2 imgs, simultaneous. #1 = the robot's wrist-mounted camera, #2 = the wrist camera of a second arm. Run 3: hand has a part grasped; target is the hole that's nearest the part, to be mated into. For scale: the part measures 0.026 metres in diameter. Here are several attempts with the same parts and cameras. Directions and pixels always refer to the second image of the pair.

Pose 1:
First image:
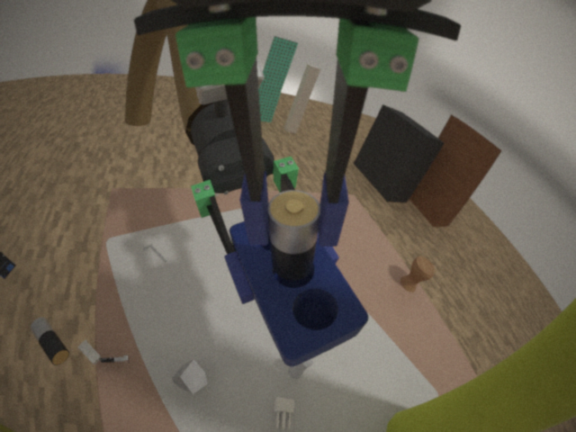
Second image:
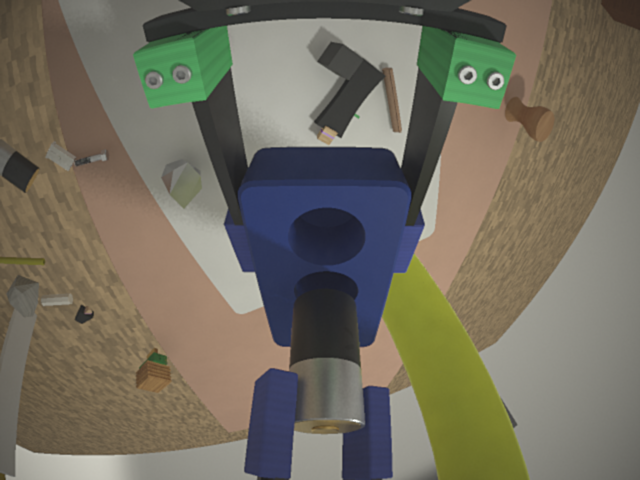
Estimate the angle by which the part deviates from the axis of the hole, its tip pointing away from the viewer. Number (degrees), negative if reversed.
0.2

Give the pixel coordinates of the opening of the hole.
(326, 292)

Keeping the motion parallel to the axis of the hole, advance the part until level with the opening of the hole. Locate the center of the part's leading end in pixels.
(324, 292)

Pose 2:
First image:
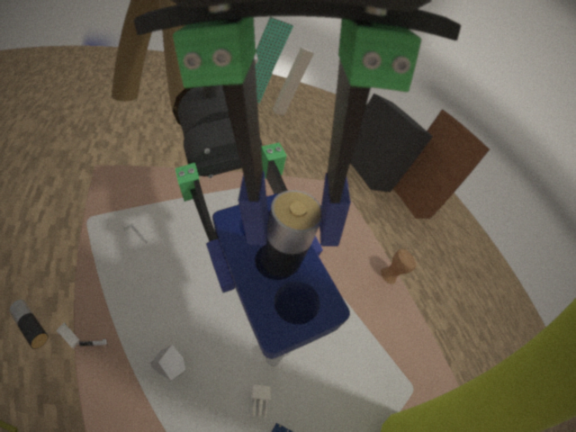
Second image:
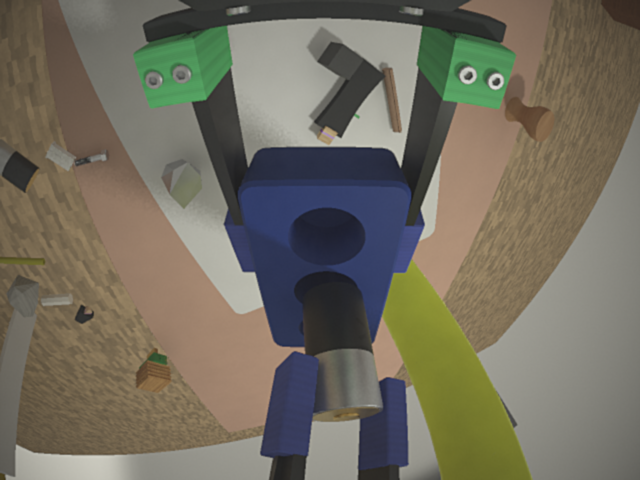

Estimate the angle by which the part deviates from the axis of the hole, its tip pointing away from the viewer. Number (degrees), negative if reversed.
-2.6

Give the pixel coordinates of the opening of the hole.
(326, 292)

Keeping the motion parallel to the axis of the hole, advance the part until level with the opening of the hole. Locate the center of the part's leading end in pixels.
(332, 294)

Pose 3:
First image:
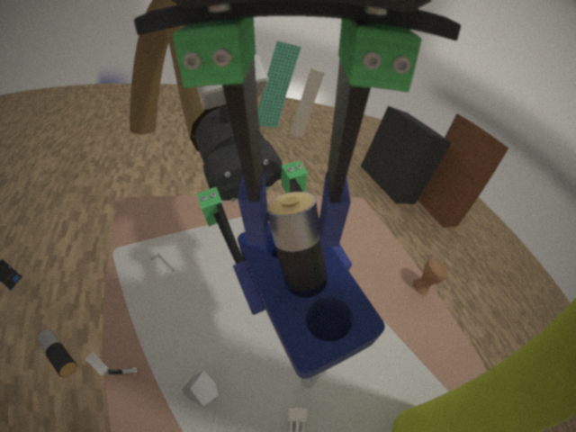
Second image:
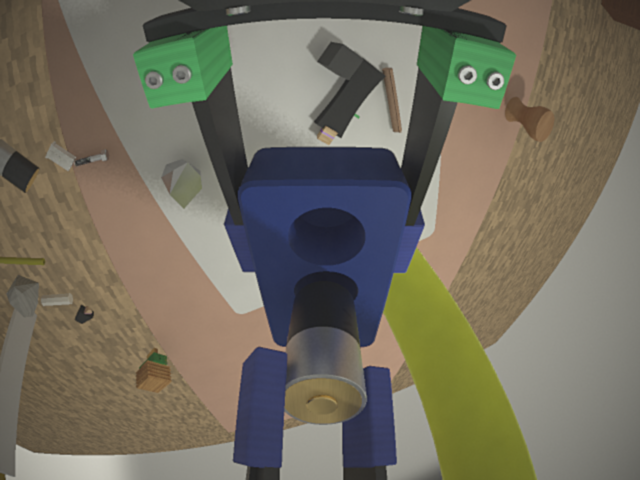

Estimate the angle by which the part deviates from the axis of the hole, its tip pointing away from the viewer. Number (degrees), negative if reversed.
19.6

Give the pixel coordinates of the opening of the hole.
(326, 292)

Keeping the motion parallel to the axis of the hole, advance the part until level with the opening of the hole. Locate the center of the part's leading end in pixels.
(324, 295)

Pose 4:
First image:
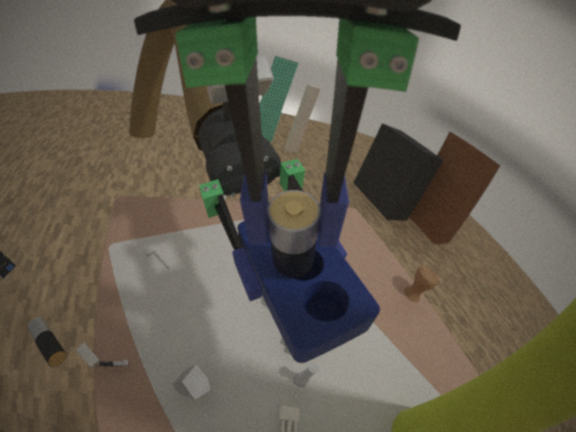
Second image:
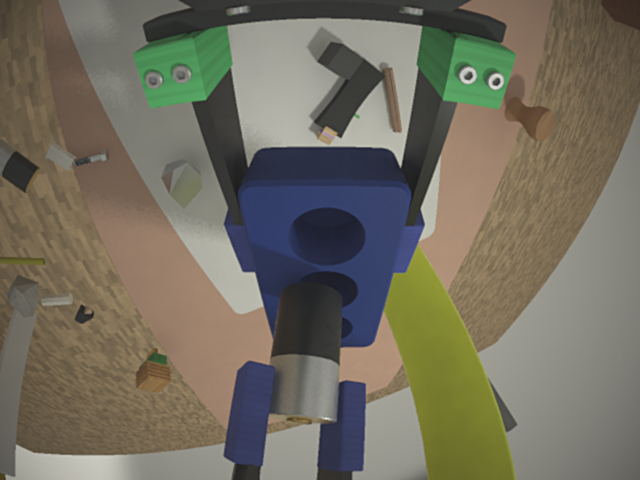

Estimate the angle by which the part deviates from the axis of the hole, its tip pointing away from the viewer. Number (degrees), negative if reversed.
-7.4

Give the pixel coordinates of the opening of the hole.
(326, 292)

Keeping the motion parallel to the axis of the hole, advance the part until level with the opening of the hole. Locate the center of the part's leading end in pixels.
(311, 289)

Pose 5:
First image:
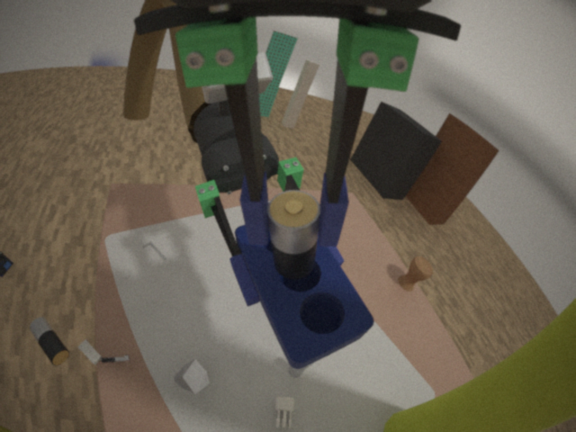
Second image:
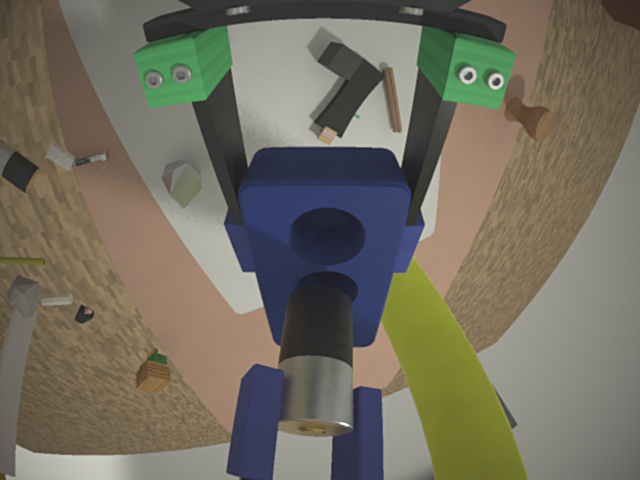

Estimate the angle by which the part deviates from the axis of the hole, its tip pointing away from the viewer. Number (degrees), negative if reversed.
1.3

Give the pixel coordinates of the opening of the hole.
(326, 292)

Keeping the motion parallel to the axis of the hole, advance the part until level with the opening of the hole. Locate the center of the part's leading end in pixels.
(319, 286)
